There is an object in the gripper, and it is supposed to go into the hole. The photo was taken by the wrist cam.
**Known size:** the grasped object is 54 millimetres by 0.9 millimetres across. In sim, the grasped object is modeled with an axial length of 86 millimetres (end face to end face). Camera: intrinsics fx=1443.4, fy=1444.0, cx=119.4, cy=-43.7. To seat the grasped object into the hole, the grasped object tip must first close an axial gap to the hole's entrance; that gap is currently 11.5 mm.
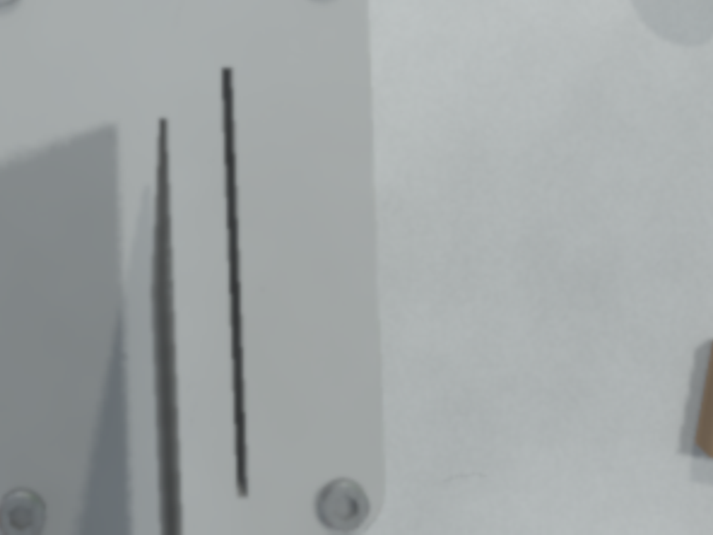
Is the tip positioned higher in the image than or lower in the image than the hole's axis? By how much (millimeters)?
Lower, 4.7 mm
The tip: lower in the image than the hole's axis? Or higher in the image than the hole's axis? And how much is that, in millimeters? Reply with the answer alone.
Lower, 4.7 mm
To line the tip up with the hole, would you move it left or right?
Right
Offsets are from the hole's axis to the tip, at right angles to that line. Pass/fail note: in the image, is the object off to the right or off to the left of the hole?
Off to the left
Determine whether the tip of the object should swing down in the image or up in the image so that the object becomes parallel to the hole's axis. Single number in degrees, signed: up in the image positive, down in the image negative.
0
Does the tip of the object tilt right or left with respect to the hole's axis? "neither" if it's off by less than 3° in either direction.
neither
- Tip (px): (171, 345)
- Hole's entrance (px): (234, 282)
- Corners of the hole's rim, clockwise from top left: (221, 74), (232, 74), (248, 490), (236, 490)
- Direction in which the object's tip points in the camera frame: [0.03, -0.01, 1.00]
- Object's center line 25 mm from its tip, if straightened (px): (175, 415)
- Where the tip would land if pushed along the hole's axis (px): (170, 319)
